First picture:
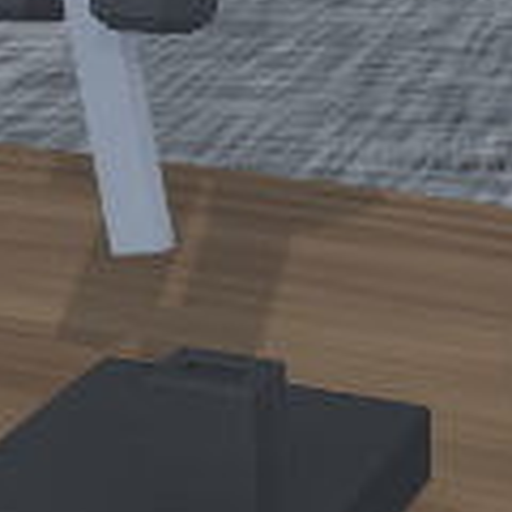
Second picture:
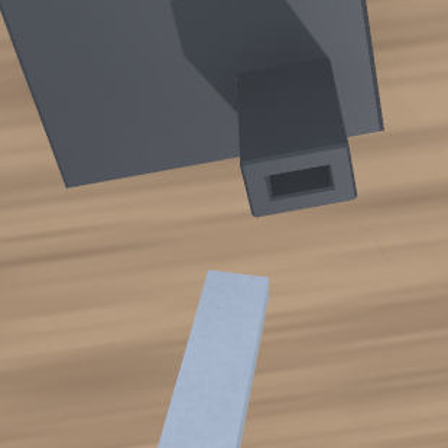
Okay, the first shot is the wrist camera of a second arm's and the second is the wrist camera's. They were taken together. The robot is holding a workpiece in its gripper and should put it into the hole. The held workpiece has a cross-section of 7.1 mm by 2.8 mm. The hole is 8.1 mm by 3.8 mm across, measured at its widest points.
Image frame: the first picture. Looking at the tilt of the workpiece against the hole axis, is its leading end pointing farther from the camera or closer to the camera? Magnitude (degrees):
Closer, 11°
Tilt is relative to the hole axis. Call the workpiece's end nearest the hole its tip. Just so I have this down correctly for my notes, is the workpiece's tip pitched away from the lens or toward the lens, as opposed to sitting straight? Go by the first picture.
Toward
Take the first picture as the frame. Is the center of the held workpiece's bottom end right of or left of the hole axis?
Left
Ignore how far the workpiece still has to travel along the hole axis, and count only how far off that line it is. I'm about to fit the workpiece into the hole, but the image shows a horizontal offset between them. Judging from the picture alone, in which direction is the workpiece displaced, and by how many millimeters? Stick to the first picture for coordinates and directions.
Left, 7.5 mm.
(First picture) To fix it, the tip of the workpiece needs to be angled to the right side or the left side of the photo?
It needs to be angled to the left side.
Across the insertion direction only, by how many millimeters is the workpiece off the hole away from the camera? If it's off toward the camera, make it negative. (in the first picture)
+4.2 mm
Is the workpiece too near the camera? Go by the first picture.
No
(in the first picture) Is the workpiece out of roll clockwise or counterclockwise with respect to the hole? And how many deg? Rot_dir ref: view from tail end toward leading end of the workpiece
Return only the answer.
Clockwise, 10°
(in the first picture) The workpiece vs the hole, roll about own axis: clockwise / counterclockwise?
Clockwise
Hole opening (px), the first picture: (215, 368)
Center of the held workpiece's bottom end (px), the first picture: (143, 251)
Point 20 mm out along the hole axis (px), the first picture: (206, 207)
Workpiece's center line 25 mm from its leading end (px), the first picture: (103, 41)
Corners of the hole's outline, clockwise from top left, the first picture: (177, 369), (191, 357), (253, 366), (239, 379)
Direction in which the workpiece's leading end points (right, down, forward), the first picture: [0.17, 0.91, 0.37]
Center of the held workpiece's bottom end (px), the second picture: (238, 281)
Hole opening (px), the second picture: (299, 183)
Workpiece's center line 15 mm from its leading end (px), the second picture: (211, 399)
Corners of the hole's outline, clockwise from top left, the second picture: (267, 177), (328, 166), (332, 188), (272, 199)
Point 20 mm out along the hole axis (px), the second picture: (317, 317)
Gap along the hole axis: 13.6 mm
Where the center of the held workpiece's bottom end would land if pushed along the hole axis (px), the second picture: (235, 194)
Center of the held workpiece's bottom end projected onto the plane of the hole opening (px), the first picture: (151, 358)
